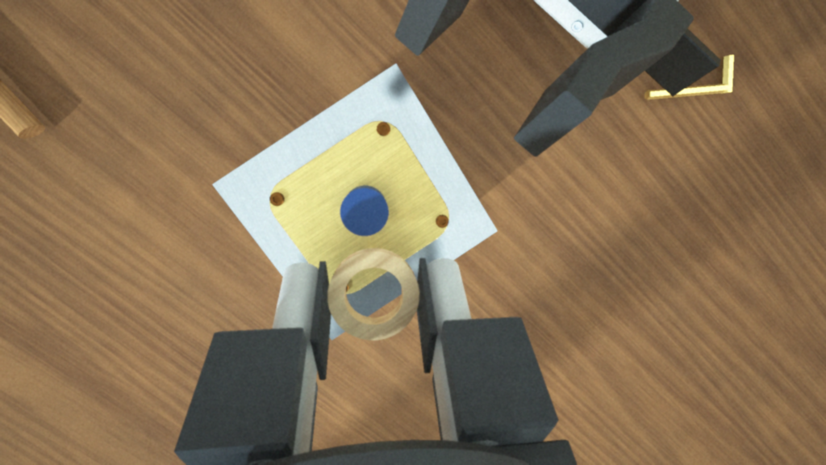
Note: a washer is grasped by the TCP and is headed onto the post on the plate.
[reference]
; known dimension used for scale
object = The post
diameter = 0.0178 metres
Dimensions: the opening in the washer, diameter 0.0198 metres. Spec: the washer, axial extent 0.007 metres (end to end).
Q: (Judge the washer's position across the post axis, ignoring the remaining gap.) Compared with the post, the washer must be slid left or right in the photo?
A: Left

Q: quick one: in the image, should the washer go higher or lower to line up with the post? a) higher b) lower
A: a

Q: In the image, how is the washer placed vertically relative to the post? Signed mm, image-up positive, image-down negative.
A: -27.0 mm
